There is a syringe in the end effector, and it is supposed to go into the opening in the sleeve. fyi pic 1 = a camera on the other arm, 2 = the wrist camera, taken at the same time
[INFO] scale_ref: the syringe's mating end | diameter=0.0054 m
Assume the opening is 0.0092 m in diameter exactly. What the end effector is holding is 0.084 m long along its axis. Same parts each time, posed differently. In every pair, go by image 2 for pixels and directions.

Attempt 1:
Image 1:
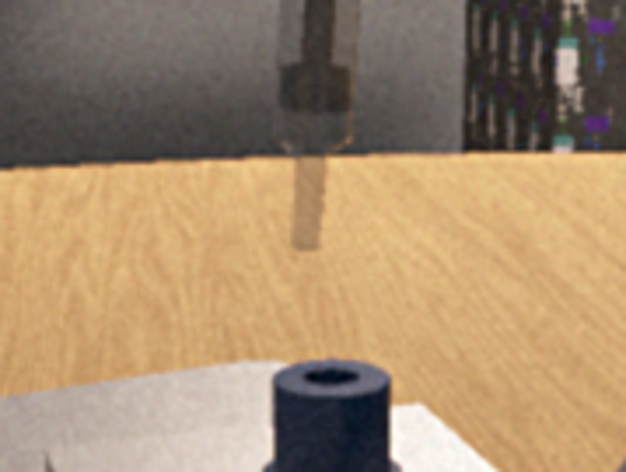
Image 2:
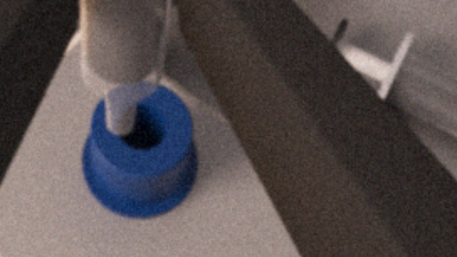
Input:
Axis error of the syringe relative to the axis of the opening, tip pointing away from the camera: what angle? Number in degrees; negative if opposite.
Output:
-4

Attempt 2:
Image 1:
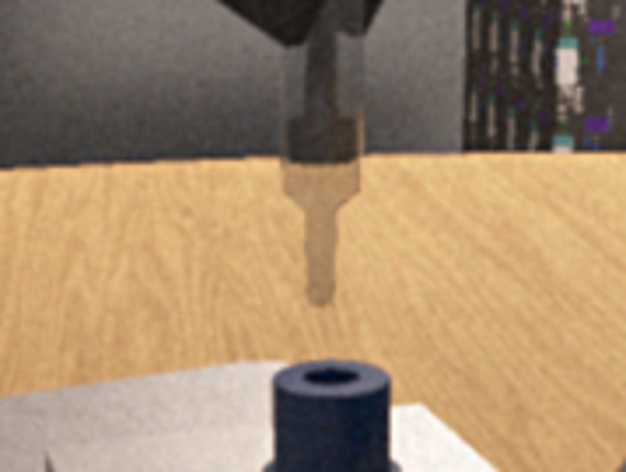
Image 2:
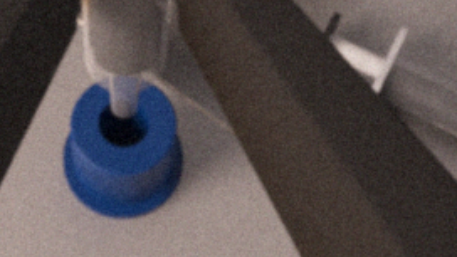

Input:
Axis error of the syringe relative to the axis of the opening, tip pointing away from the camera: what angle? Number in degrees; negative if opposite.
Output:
0

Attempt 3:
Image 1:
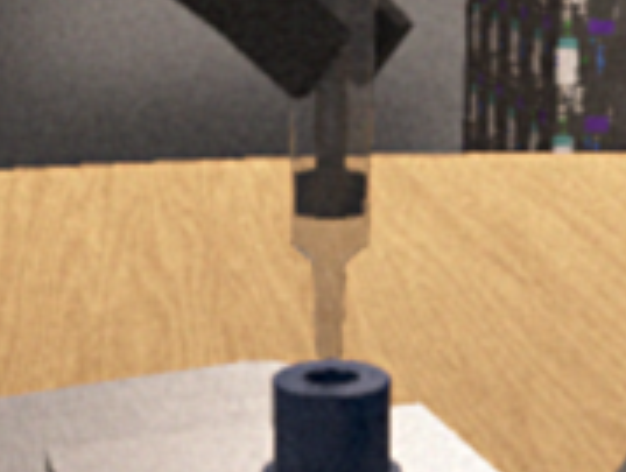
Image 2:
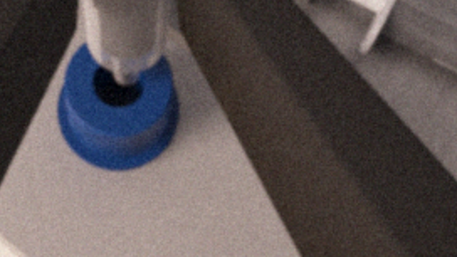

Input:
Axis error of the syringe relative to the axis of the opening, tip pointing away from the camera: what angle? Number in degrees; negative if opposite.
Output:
0
